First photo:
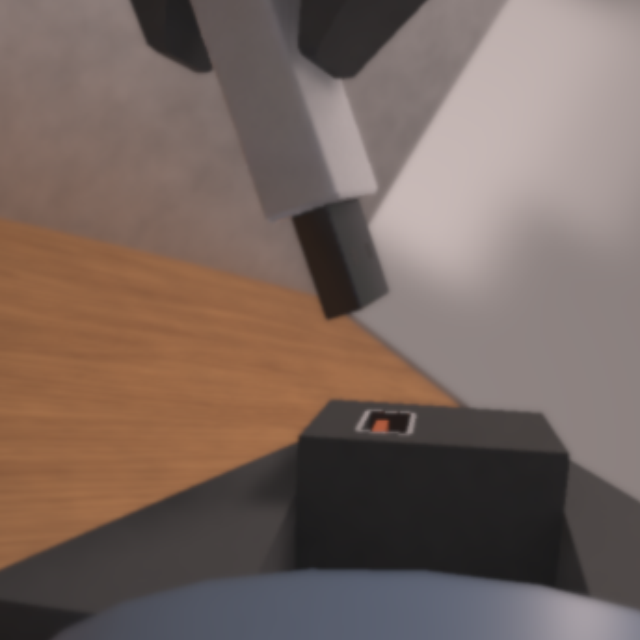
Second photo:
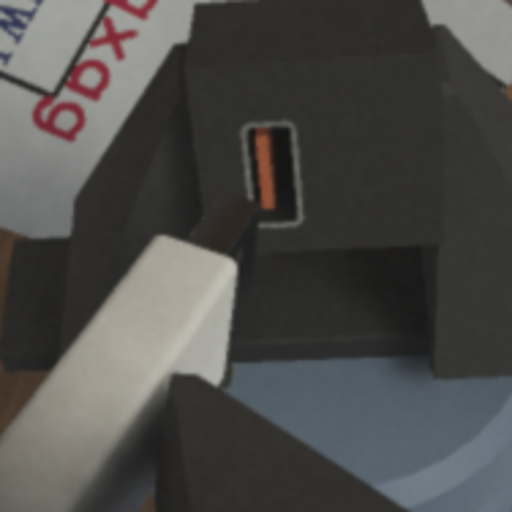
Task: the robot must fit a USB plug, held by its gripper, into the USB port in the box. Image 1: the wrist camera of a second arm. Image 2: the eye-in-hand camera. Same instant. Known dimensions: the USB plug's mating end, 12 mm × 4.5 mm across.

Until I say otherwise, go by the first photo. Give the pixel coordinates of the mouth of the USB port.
(387, 421)
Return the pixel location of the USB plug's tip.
(359, 306)
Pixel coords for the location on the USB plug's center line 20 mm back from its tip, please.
(303, 141)
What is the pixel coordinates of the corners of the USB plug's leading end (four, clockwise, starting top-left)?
(324, 321), (357, 302), (391, 292), (362, 310)
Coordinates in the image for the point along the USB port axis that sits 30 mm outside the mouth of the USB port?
(400, 163)
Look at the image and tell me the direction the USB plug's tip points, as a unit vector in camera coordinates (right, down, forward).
[0.31, 0.92, 0.24]
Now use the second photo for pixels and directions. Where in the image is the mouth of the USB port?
(272, 175)
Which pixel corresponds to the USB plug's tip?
(237, 239)
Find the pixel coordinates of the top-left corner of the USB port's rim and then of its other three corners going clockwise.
(245, 128), (290, 125), (298, 221), (255, 224)
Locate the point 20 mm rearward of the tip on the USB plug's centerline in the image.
(157, 356)
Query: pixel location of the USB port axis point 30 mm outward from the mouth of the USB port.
(270, 323)
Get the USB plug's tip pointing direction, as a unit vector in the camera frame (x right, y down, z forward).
[0.52, -0.62, 0.59]
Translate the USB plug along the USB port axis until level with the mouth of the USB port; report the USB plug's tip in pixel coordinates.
(240, 181)
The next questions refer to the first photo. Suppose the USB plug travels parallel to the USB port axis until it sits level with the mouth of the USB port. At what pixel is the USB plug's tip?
(354, 420)
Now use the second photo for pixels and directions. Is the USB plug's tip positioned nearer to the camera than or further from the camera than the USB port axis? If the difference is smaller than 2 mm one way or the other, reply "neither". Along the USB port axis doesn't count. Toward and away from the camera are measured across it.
neither
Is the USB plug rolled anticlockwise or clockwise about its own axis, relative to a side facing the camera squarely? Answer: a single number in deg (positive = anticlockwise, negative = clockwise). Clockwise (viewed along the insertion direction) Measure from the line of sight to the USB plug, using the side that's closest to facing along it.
21
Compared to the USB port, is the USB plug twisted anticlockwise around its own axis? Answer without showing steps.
No
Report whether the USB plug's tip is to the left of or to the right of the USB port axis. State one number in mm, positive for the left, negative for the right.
3.7
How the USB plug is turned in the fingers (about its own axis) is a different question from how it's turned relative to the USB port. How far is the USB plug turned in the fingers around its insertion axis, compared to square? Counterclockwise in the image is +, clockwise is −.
3°
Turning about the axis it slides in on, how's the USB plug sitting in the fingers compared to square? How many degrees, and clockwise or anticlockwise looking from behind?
3 degrees anticlockwise
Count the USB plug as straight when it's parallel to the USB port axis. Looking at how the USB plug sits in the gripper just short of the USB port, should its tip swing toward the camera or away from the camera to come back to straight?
Its tip should swing 7° away from the camera.
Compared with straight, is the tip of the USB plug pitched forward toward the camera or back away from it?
The tip is pitched forward toward the camera.
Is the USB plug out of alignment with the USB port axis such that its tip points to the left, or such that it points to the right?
Right
